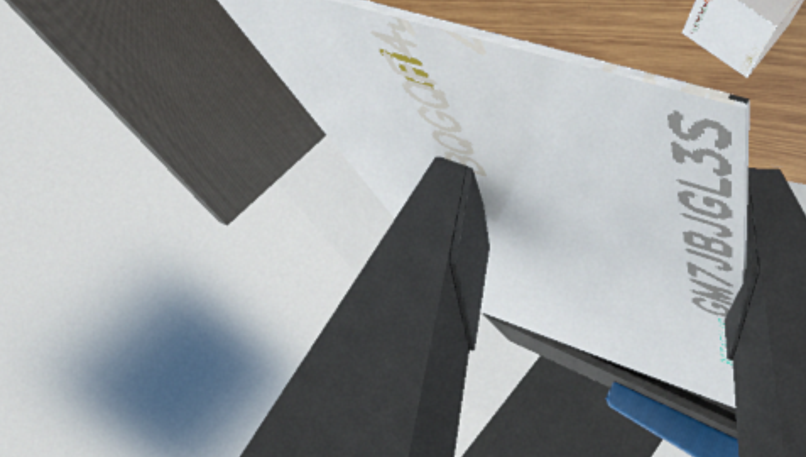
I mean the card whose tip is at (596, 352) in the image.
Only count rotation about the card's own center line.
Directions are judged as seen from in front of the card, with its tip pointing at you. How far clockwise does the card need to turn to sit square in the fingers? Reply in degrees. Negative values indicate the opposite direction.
22
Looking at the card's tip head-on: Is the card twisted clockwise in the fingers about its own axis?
No
